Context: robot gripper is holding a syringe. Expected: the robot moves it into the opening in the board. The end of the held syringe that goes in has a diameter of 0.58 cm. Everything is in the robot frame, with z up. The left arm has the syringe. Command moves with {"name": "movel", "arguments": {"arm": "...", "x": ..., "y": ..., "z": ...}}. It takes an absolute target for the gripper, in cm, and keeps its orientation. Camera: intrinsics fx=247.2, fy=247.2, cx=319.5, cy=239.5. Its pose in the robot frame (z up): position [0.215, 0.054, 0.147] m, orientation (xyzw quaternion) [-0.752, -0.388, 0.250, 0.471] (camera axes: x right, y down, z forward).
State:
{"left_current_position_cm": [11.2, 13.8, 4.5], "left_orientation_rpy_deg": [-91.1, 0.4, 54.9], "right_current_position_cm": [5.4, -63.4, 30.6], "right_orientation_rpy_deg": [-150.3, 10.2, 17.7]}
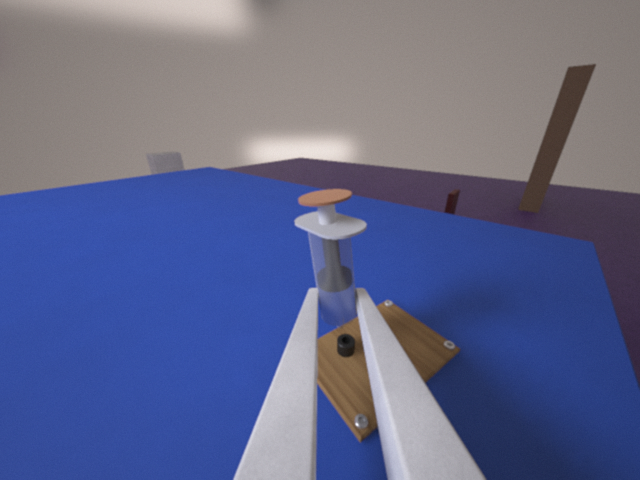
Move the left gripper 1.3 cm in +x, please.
{"name": "movel", "arguments": {"arm": "left", "x": 12.5, "y": 13.8, "z": 4.5}}

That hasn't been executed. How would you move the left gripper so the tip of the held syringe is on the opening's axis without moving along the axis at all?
{"name": "movel", "arguments": {"arm": "left", "x": 11.8, "y": 13.8, "z": 4.5}}
